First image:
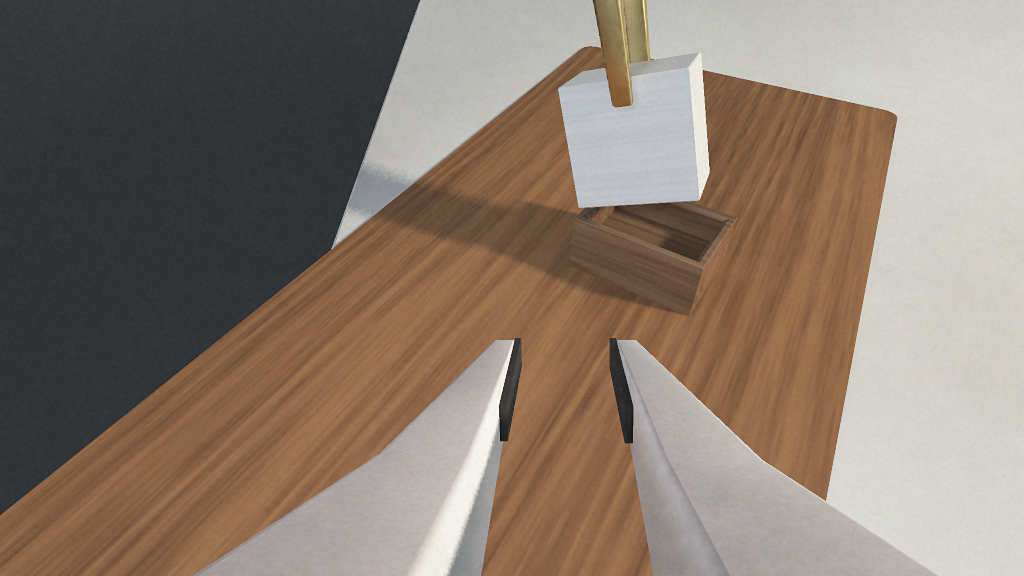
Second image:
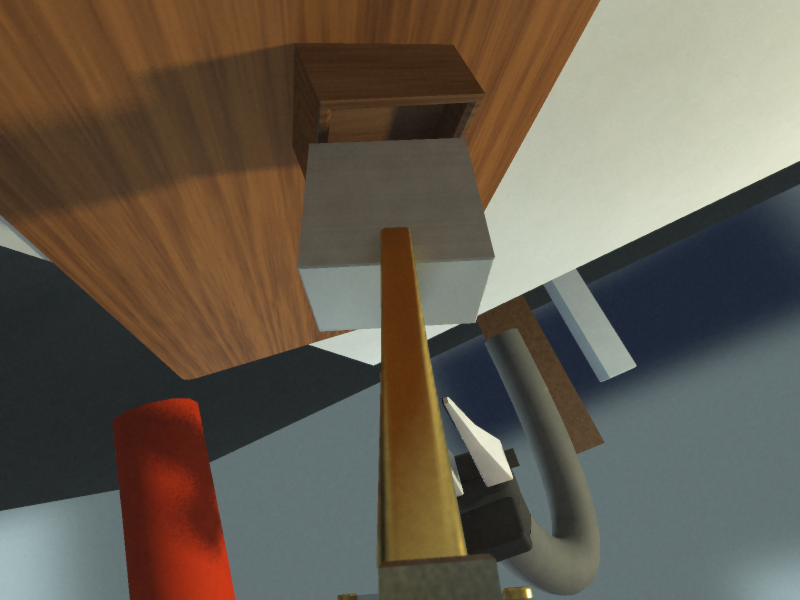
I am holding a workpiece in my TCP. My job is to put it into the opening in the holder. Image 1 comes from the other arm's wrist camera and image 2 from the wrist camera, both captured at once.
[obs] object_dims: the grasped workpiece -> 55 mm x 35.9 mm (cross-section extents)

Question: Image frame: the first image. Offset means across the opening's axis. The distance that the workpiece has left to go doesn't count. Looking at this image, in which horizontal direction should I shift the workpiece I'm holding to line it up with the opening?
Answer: To the right.
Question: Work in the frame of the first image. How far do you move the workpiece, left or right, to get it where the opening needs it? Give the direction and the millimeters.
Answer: 7.8 mm right
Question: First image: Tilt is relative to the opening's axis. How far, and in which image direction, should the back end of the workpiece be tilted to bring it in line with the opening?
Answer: 17° to the right
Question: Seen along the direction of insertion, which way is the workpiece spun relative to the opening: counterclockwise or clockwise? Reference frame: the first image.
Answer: It's spun counterclockwise.
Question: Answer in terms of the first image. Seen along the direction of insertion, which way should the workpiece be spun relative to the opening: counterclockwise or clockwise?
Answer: It should be spun clockwise.
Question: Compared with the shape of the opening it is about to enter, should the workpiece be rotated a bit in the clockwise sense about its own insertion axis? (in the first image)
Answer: Yes
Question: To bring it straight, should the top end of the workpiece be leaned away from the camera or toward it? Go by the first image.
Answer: Lean it 12 degrees toward the camera.
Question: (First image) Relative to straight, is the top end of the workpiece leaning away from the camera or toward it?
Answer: It leans 12 degrees away from the camera.
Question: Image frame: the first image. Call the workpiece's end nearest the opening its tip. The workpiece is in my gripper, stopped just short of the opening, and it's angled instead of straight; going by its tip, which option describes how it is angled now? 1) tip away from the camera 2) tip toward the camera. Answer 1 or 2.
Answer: 2
